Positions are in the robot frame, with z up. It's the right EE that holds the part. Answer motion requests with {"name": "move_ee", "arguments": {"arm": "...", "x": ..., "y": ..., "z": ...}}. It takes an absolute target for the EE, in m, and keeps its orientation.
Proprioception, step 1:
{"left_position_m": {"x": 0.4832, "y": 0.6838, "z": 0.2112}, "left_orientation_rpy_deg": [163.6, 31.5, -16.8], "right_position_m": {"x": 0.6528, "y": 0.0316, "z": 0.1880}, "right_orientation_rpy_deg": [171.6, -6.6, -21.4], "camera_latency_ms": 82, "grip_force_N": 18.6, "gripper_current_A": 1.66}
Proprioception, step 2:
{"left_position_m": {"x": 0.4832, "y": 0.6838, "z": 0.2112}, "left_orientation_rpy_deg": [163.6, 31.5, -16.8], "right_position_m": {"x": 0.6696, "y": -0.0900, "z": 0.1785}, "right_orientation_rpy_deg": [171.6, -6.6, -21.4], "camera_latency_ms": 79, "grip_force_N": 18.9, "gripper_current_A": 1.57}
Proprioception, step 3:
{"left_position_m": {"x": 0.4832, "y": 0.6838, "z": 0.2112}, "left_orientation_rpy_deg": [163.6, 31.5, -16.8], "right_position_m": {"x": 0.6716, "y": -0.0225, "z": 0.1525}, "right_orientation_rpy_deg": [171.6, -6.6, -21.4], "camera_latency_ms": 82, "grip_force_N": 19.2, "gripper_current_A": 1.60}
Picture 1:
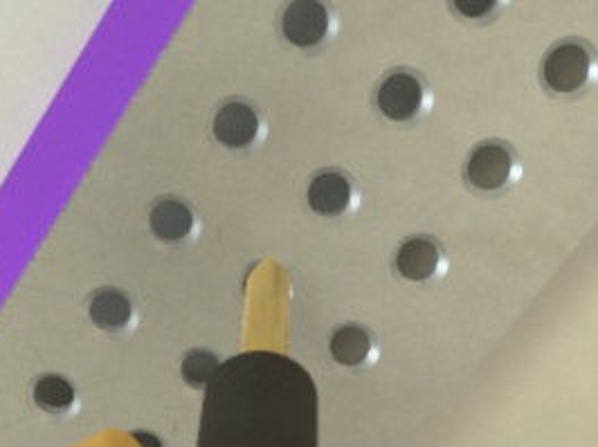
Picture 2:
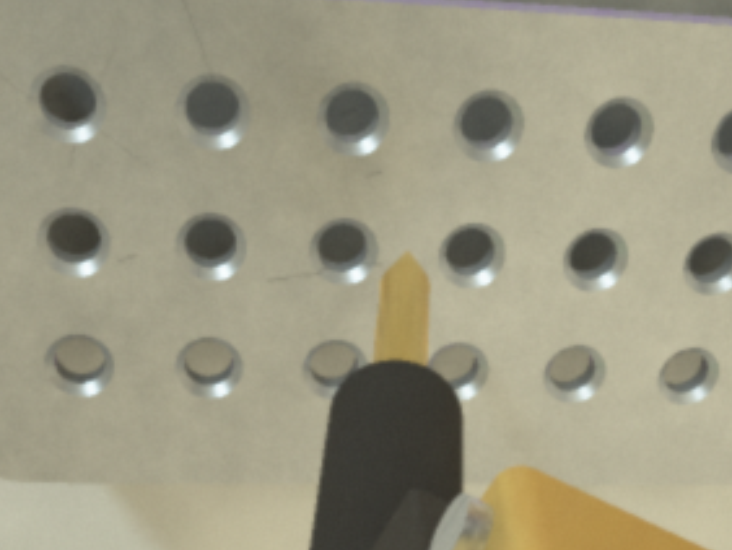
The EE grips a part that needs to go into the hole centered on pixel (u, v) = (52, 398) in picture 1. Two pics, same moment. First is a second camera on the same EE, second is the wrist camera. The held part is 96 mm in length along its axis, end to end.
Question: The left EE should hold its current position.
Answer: {"name": "move_ee", "arguments": {"arm": "left", "x": 0.4832, "y": 0.6838, "z": 0.2112}}
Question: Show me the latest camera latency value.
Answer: 82 ms
